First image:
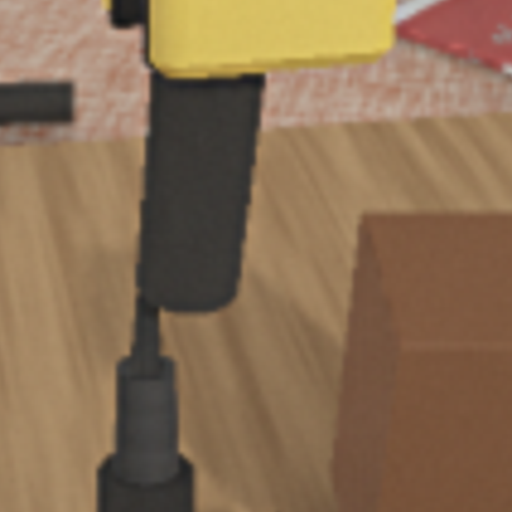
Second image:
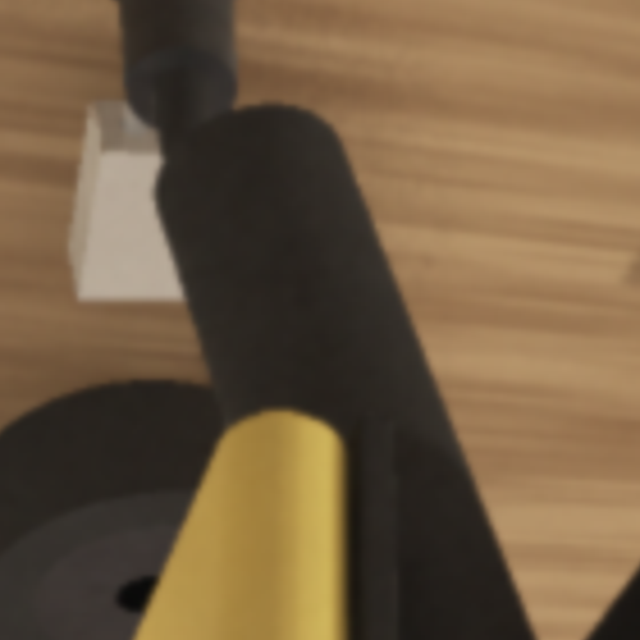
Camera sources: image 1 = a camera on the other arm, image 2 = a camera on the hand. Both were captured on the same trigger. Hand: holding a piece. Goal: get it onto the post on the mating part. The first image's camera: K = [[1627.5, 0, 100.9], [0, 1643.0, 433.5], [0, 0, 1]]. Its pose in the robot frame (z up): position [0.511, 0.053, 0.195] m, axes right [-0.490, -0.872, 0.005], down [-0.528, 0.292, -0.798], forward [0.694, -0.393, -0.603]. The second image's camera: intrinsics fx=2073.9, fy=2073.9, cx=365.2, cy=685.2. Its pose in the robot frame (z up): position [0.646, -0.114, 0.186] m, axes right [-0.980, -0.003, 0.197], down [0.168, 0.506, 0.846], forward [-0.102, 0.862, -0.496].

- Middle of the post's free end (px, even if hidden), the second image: (186, 193)
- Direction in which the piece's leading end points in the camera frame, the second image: [-0.28, -0.83, 0.49]
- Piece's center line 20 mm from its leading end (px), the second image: (347, 450)
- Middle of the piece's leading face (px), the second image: (249, 176)
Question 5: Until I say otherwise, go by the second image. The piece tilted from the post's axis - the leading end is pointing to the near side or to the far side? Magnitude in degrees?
2.3° to the near side
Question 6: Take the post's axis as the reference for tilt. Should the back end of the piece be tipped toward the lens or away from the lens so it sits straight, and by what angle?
Toward the lens, 2.3°
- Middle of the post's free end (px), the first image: (146, 295)
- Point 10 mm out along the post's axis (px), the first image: (146, 208)
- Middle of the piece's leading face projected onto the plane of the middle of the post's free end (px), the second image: (247, 151)
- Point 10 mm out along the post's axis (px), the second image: (193, 321)
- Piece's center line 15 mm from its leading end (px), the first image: (199, 163)
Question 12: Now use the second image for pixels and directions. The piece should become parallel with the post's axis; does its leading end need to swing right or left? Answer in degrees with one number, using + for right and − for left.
11.5
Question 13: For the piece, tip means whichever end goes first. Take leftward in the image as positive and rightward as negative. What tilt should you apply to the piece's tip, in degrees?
-11.5°
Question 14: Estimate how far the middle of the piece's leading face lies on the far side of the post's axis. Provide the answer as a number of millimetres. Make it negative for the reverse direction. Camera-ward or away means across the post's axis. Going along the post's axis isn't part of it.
-3
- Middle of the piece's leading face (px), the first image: (187, 285)
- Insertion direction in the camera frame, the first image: [0.01, 0.86, 0.50]
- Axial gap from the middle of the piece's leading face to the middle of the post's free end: 2 mm
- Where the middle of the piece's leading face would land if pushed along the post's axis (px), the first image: (186, 302)
